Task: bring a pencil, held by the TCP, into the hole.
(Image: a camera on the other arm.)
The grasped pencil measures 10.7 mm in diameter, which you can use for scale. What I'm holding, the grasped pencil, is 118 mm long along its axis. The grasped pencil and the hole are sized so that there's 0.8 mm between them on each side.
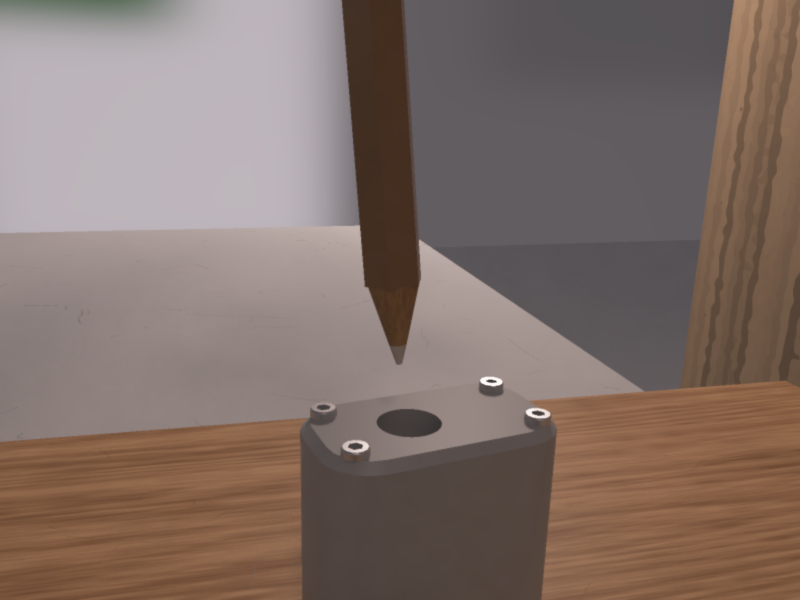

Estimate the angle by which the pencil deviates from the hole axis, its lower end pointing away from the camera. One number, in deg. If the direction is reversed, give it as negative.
-2
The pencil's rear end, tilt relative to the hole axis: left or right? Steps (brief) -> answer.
Lower end at [399, 363]
50 mm back along its center line: [378, 69]
If it were straight, that would be at [407, 68]
The difference has a component of 29.2 px left
At about 6.25 px/mm, that's 29.2 / 6.25 = 4.7 mm
Its rear end leans asin(4.7 / 50) = 5° that way, so its lower end points right
Answer: Left
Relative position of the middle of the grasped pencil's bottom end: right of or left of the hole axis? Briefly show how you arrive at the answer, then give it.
Lower end at [399, 363], hole at [409, 422]
Gap along the axis ≈ 13.5 mm
Pushed straight in, it lands at [397, 433]
Its miss has a component of 11.6 px left
Scale that way ≈ 5.39 px/mm
Offset = 11.6 / 5.39 = 2.2 mm
Answer: Left
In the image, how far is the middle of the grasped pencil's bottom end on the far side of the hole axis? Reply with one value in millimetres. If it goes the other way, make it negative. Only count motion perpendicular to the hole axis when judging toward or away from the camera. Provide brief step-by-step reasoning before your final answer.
Lower end at [399, 363], hole at [409, 422]
Gap along the axis ≈ 13.5 mm
Pushed straight in, it lands at [397, 433]
Its miss has a component of 11.2 px closer to the camera
Scale that way ≈ 2.37 px/mm
Offset = 11.2 / 2.37 = 4.7 mm
Answer: -4.7
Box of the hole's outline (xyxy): [376, 408, 441, 437]
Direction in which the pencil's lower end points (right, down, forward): [0.07, 0.97, 0.24]
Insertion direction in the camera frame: [-0.03, 0.96, 0.27]
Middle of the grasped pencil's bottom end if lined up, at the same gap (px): [411, 355]
